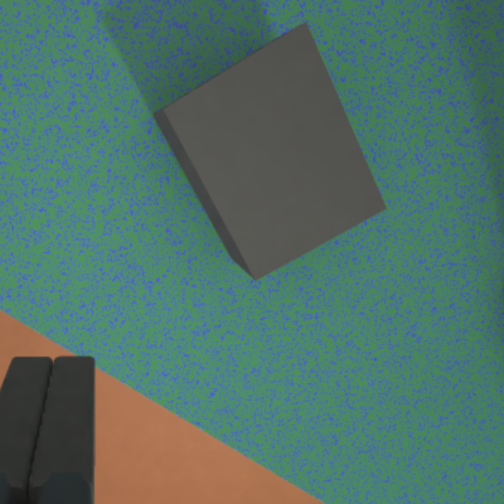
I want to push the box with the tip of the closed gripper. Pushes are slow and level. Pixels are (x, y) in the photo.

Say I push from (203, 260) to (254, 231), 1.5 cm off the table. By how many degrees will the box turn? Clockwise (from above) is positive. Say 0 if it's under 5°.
-19
